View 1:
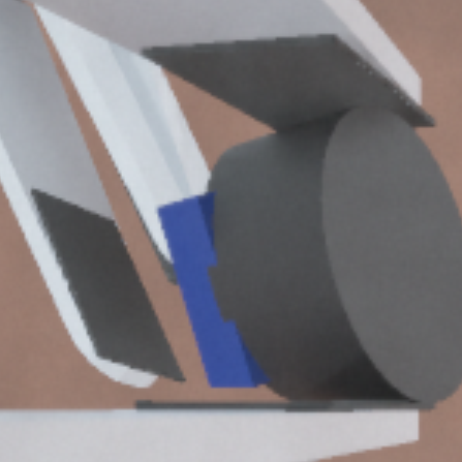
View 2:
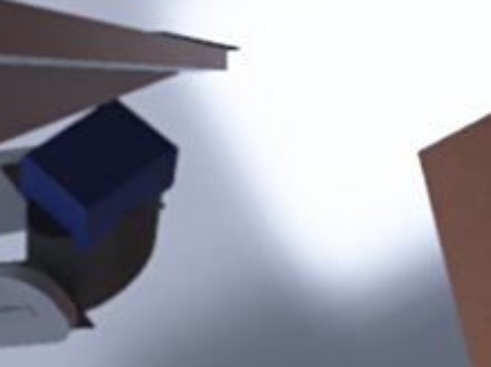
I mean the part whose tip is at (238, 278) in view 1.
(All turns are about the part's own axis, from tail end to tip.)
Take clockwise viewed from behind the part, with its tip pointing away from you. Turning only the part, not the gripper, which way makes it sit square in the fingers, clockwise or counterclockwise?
Clockwise

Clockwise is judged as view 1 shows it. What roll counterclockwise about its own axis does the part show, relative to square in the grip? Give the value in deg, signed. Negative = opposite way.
20

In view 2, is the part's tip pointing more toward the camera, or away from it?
Toward

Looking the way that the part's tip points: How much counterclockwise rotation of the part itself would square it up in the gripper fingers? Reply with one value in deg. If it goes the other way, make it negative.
-20

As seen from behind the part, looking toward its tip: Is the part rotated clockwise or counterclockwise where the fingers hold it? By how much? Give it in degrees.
20° counterclockwise
